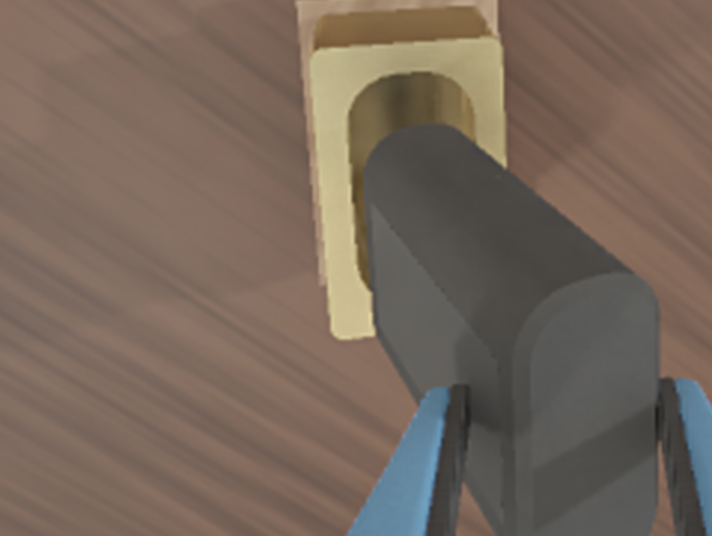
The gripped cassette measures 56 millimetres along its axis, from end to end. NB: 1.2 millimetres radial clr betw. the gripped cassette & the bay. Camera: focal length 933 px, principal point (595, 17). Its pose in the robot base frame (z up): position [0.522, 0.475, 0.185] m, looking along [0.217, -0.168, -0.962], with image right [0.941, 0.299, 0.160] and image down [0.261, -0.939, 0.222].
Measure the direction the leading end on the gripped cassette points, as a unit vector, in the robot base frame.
[-0.33, -0.10, -0.94]
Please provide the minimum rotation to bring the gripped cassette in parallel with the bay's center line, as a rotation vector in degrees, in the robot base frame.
[4, -15, 0]
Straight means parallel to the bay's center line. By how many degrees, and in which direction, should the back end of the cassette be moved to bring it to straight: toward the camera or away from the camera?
2°, toward the camera
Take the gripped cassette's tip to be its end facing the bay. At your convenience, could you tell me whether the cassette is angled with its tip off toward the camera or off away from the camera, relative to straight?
Toward
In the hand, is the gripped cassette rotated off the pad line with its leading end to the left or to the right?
Left
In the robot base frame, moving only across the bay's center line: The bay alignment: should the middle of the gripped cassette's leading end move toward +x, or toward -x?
-x
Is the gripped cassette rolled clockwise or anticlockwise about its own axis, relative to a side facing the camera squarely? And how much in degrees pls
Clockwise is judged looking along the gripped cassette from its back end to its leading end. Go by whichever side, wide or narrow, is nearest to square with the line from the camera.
32° clockwise
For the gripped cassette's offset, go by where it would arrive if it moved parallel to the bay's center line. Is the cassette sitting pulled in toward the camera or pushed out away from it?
Pushed out away from the camera, 5.0 mm.
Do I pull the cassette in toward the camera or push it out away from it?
Pull it in toward the camera, 5.0 mm.
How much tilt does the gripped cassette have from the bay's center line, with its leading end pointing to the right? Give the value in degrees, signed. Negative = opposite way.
-15
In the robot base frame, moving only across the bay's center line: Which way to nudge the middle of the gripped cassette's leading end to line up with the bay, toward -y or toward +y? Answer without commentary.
+y
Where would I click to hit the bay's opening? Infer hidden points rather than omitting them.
(415, 191)
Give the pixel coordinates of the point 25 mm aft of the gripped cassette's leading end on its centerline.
(482, 309)
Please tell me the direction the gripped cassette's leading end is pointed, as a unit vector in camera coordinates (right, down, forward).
[-0.49, -0.20, 0.85]
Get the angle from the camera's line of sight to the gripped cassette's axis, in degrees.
31
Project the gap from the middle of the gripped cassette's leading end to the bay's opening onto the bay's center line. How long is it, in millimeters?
6.6 mm
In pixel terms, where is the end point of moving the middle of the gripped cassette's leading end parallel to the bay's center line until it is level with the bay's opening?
(418, 218)
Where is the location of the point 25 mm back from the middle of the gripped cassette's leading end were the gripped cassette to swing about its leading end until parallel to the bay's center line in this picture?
(433, 318)
